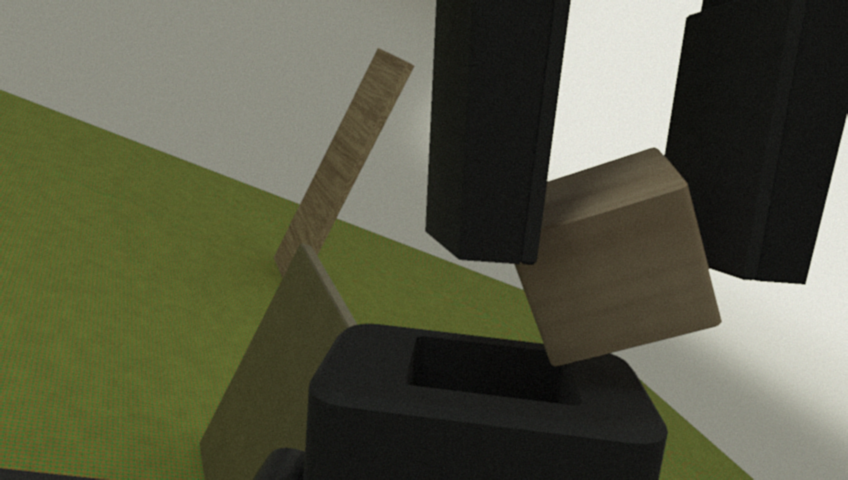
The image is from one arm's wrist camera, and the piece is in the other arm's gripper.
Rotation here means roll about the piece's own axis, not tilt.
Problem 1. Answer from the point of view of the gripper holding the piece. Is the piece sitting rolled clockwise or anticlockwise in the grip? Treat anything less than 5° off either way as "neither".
clockwise
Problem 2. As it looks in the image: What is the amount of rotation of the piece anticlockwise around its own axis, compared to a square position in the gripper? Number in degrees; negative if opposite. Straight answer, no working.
-17
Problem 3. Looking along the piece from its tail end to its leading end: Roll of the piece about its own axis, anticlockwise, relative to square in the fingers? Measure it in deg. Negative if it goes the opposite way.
-17
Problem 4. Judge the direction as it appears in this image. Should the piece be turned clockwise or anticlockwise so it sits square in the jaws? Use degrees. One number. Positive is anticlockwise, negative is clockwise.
17
